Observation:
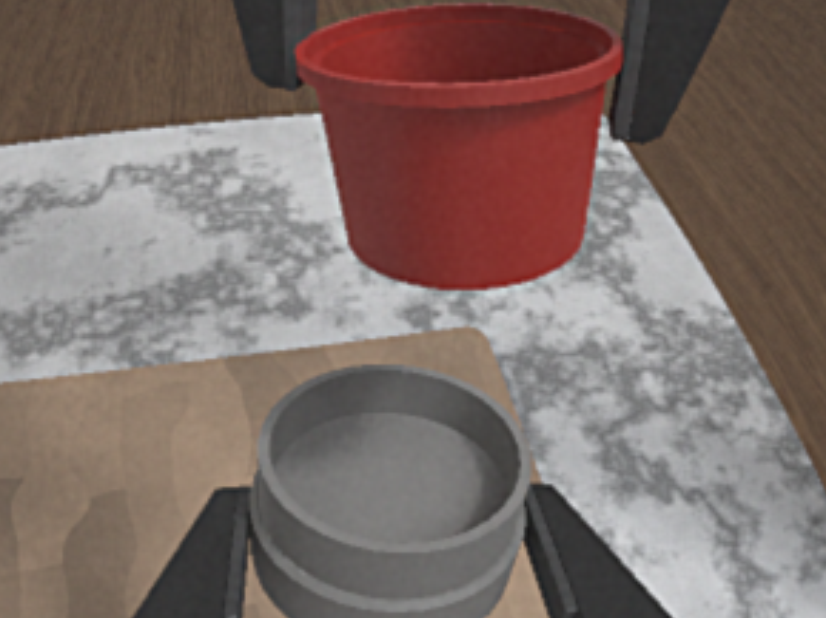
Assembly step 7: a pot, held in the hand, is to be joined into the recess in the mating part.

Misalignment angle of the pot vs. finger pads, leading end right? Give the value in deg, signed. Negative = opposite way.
8
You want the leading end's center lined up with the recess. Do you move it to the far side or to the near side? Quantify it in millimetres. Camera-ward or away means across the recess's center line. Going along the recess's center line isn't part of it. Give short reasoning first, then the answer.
Leading end at x=465, y=226, recess at x=396, y=446
Gap along the axis ≈ 38.0 mm
Pushed straight in, it lands at x=430, y=454
Its miss has a component of 2.8 px to the near side
Scale that way ≈ 4.49 px/mm
Offset = 2.8 / 4.49 = 0.6 mm
=> 0.6 mm to the far side
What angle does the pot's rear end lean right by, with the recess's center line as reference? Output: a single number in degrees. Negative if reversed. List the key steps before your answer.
Leading end at x=465, y=226
20 mm back along its center line: x=459, y=69
If it were straight, that would be at x=484, y=69
The difference has a component of 24.2 px left
At about 8.87 px/mm, that's 24.2 / 8.87 = 2.7 mm
Its rear end leans asin(2.7 / 20) = 8° that way, so its leading end points right
=> -8
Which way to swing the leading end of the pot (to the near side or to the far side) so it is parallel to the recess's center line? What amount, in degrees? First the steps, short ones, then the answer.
If it were straight, the pot would be seen about 64° from end-on
It's seen about 62° from end-on
Its rear end leans 64 - 62 = 2° to the near side, so its leading end points to the far side
=> 2° to the near side
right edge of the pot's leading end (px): x=583, y=227
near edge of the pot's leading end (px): x=461, y=291
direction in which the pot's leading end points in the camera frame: [0.11, 0.84, 0.53]
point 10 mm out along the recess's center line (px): x=402, y=395
